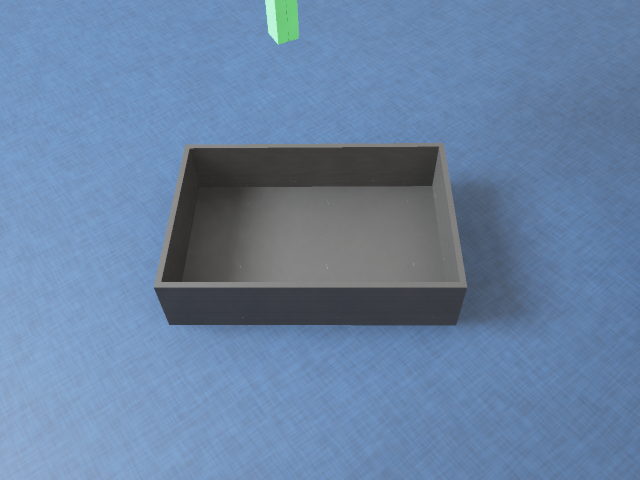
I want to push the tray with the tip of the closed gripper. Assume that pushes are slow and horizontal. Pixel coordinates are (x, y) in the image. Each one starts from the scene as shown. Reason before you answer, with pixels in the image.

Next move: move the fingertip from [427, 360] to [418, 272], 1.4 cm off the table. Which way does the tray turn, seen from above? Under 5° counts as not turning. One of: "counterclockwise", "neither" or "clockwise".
Center of mass: [313, 236]
Looking along the push, its line passes 7.4 cm right of the center of mass.
Pushing on the right turns it counterclockwise.
Answer: counterclockwise

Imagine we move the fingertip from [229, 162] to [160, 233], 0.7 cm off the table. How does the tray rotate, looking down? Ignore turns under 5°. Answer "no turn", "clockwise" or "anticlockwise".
Center of mass: [313, 236]
Looking along the push, its line passes 10.5 cm right of the center of mass.
Pushing on the right turns it counterclockwise.
Answer: anticlockwise

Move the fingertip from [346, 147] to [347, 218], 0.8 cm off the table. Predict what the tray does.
Center of mass: [313, 236]
Looking along the push, its line passes 2.5 cm left of the center of mass.
Pushing on the left turns it clockwise.
Answer: It slides, and turns clockwise by about 15° (seen from above).
